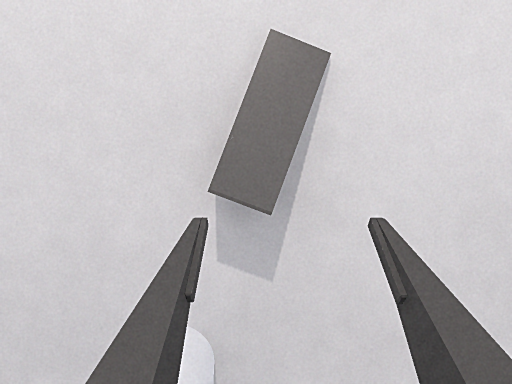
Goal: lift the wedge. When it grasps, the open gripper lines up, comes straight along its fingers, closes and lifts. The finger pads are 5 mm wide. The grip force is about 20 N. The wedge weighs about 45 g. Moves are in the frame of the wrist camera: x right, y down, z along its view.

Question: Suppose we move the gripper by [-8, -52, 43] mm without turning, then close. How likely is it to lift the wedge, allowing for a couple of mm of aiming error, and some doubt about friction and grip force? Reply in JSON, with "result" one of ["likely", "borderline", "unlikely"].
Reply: {"result": "borderline"}
